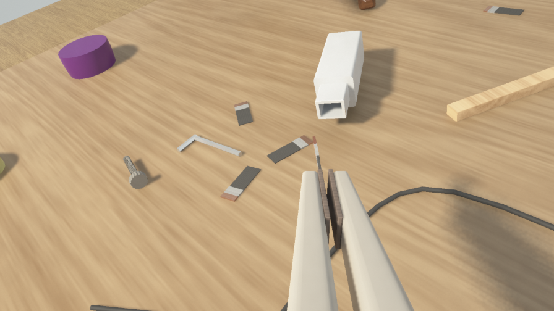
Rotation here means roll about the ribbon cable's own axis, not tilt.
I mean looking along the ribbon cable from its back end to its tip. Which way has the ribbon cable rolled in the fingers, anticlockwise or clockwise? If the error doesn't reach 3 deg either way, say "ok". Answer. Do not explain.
Anticlockwise
